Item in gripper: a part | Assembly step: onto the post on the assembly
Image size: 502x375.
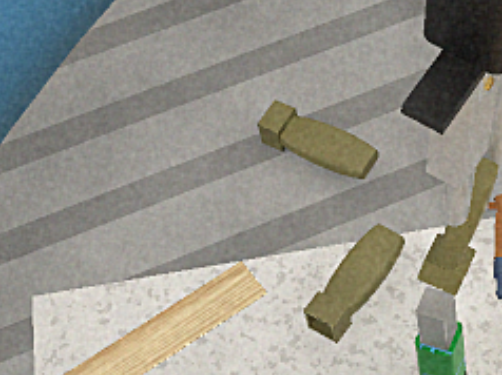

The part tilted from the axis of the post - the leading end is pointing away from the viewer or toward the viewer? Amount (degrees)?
toward, 11°

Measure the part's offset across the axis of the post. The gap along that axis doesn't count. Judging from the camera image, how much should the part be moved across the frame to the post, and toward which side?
4.7 mm toward the left

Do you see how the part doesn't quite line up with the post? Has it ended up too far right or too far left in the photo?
It's ended up too far right.

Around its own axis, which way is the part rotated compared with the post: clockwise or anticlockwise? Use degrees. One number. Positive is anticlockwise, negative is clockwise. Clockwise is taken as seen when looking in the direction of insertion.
0

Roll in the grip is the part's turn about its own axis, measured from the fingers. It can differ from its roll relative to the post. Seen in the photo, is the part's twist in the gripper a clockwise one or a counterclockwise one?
It's a counterclockwise twist.

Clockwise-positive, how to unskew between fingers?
+9°

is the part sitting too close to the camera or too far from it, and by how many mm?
too far from the camera, 3.4 mm

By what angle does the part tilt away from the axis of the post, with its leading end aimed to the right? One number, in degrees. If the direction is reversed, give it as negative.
-19

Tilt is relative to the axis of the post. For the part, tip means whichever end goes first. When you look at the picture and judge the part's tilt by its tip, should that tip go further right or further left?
The tip should go further right.

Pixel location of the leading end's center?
(442, 274)

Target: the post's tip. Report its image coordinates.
(435, 303)

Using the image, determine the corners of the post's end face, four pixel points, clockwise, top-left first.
(426, 286), (455, 294), (444, 321), (415, 312)

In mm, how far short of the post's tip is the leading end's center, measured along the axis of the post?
20.6 mm

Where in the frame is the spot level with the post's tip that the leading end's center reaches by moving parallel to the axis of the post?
(444, 296)

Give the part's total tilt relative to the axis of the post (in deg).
22°
